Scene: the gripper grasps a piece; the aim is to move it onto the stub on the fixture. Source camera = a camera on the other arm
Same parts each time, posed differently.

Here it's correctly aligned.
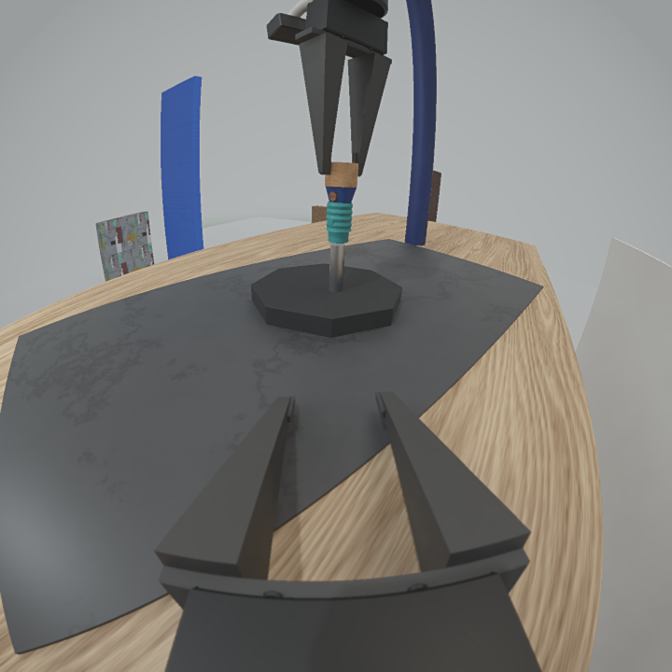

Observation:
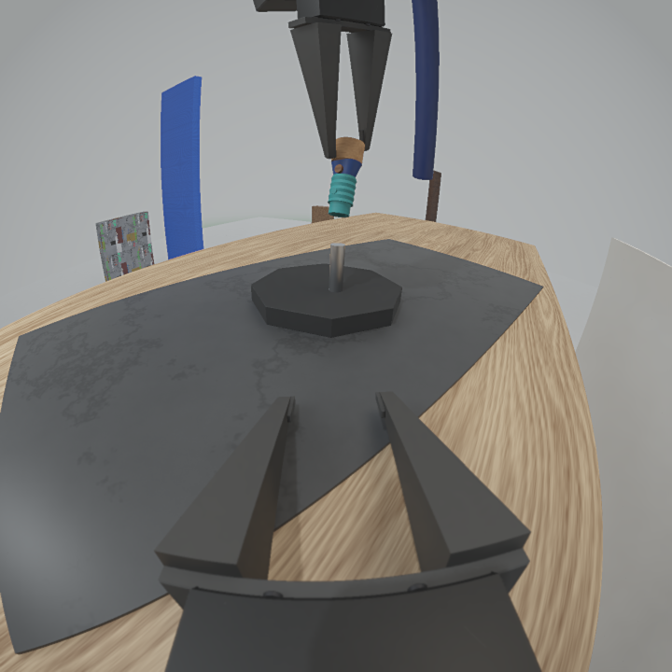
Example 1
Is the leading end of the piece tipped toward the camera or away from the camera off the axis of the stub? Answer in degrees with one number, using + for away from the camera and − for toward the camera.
-20.0
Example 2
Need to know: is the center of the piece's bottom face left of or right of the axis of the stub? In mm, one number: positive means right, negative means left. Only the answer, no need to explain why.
-1
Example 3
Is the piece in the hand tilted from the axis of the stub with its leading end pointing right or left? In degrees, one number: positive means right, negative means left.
-5.3
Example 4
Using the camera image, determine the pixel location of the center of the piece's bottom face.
(338, 215)

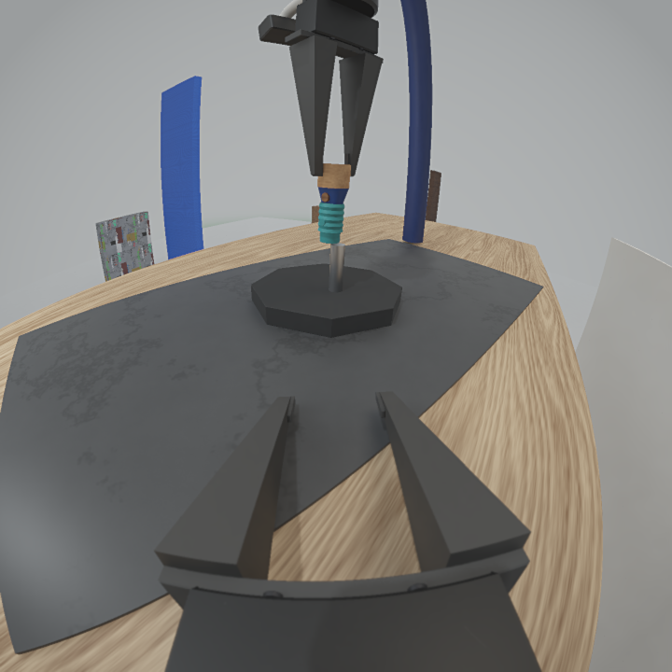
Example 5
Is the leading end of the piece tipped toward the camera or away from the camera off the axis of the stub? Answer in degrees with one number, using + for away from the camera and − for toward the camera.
+1.5
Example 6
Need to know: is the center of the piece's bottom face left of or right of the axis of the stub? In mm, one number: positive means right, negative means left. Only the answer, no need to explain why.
-8
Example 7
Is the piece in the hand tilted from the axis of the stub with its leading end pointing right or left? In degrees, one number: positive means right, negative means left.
-1.2
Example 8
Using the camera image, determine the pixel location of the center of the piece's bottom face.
(329, 241)

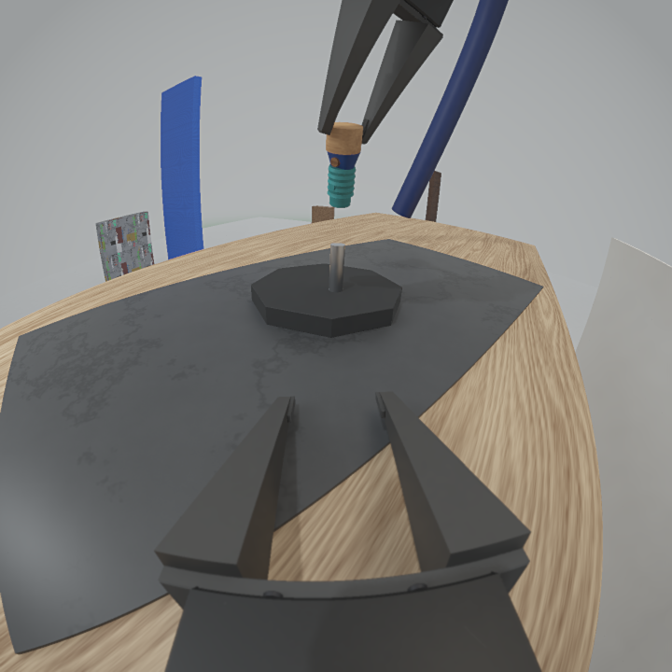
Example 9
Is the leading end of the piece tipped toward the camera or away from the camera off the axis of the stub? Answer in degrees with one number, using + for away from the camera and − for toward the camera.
+20.8
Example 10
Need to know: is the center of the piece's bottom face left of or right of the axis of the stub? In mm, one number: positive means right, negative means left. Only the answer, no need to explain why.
0
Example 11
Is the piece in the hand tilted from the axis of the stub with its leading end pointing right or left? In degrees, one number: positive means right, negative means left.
-0.6
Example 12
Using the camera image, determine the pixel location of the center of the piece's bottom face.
(339, 203)

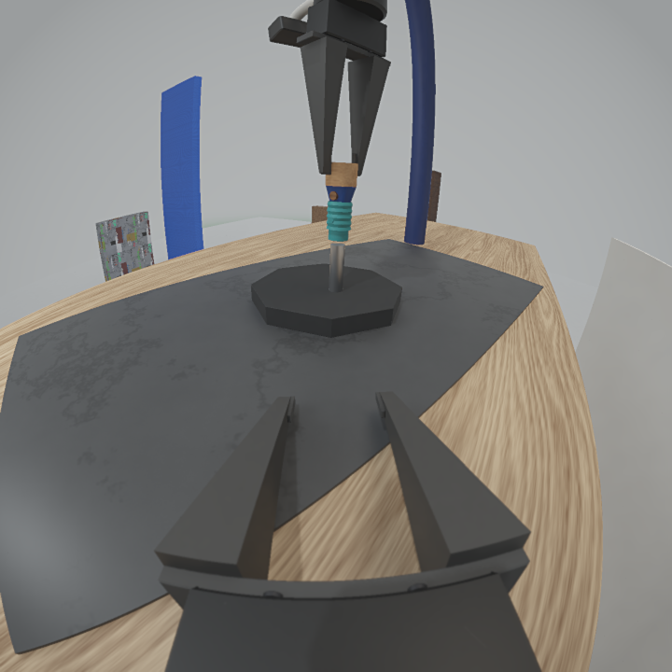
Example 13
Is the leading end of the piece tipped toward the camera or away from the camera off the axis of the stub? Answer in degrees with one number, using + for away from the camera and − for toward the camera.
0.0
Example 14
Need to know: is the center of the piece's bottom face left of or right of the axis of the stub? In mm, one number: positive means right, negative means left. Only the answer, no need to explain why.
0
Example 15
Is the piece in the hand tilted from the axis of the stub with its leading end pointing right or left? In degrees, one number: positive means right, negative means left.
0.0
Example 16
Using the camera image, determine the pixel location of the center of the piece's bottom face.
(338, 239)

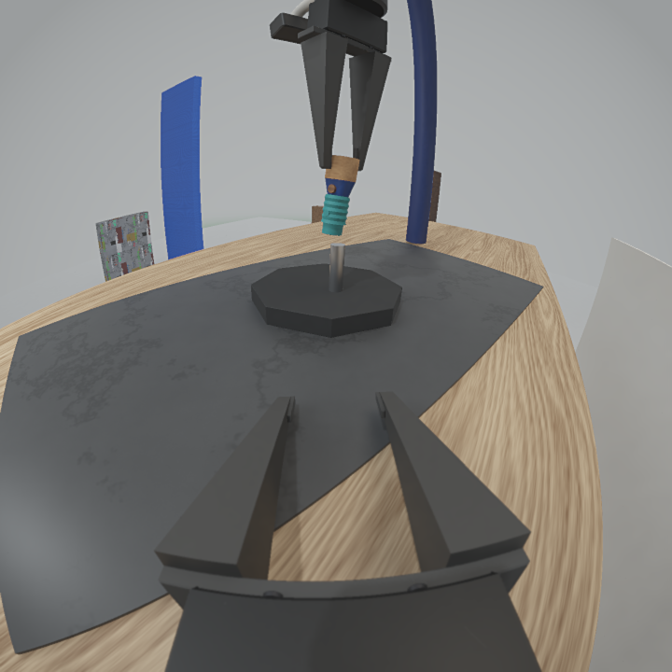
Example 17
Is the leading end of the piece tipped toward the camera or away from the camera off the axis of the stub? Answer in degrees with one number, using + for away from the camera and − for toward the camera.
-2.5
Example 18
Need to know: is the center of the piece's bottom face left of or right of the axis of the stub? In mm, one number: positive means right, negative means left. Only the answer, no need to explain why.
-6
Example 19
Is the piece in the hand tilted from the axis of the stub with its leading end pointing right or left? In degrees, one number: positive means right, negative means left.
-6.0
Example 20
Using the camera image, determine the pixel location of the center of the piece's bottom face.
(331, 233)

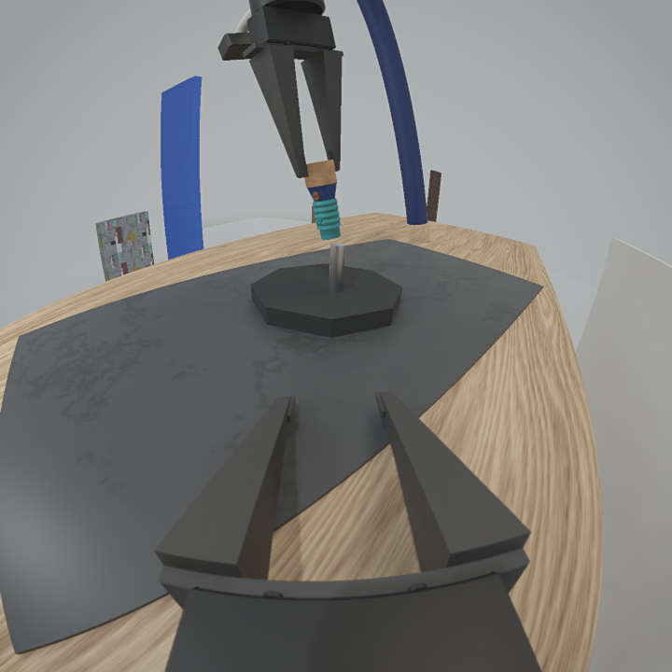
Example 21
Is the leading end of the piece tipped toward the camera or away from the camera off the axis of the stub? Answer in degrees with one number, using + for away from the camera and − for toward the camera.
+1.3
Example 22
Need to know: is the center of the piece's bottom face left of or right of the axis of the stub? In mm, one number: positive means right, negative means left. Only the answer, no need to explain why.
-7
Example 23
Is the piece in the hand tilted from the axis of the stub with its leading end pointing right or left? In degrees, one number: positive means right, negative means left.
+12.0
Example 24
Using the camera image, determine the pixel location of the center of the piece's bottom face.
(331, 237)

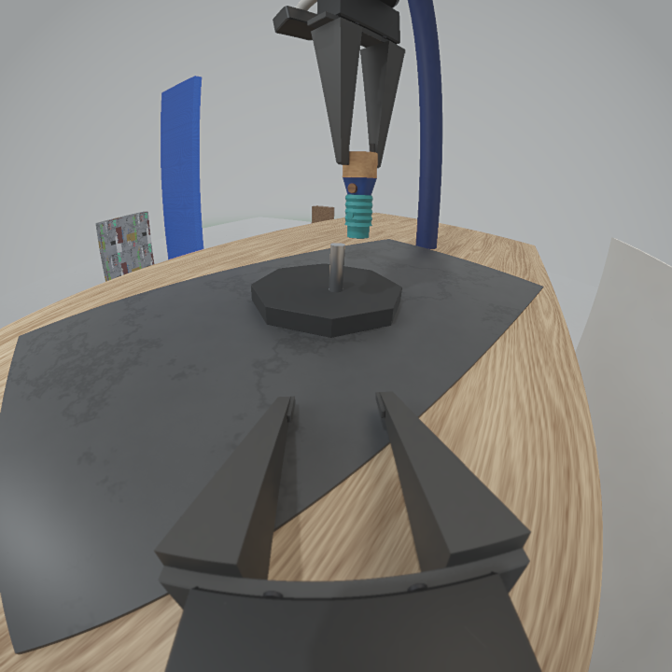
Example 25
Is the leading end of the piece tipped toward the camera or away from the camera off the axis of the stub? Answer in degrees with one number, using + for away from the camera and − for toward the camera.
-2.3
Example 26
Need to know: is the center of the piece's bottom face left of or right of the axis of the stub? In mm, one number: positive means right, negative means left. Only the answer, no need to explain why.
+17
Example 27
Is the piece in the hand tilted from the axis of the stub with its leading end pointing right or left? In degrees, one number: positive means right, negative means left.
+2.1
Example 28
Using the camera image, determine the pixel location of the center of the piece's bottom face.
(358, 237)
